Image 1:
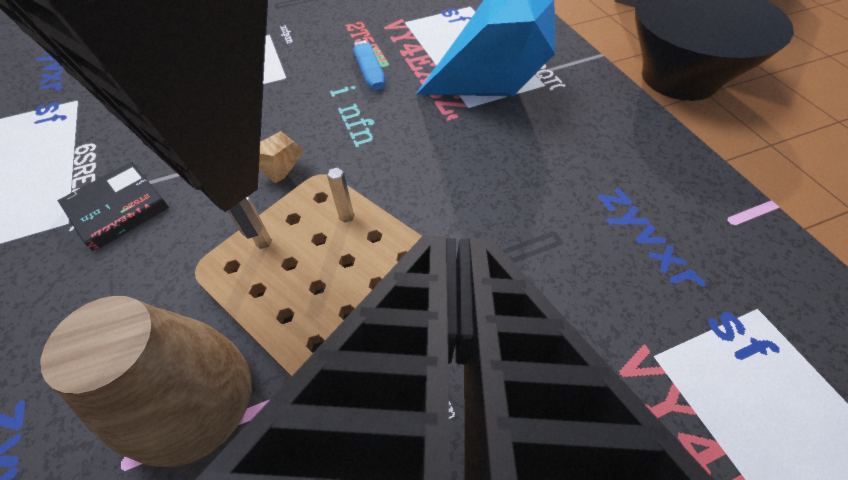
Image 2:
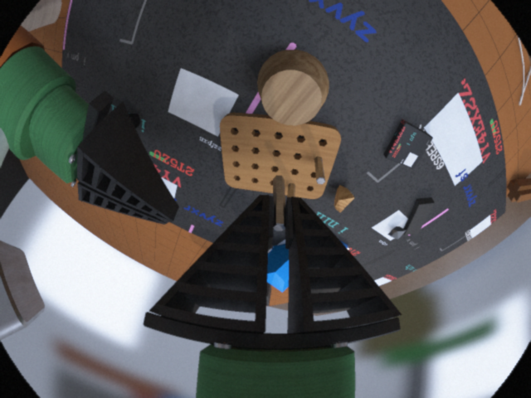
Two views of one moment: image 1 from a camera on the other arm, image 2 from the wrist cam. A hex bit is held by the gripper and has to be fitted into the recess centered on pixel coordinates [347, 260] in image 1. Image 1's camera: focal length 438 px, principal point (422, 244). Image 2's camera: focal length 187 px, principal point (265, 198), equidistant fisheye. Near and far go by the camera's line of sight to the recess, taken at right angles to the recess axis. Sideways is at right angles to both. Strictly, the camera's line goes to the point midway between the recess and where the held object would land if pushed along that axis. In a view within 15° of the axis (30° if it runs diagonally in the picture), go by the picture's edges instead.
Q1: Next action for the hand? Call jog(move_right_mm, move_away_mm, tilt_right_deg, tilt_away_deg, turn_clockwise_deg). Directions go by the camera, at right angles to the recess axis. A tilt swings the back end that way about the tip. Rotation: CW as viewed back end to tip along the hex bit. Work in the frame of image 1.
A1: jog(25.4, 5.2, 2, -6, 0)
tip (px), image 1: (252, 231)
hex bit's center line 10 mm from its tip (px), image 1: (239, 208)
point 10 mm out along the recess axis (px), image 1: (342, 246)
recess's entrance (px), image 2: (274, 169)
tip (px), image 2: (278, 178)
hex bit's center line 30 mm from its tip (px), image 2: (279, 220)
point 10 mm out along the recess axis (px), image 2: (273, 176)
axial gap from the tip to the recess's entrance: 4.2 cm
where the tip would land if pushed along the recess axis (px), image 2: (284, 144)
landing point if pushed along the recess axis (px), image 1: (290, 296)
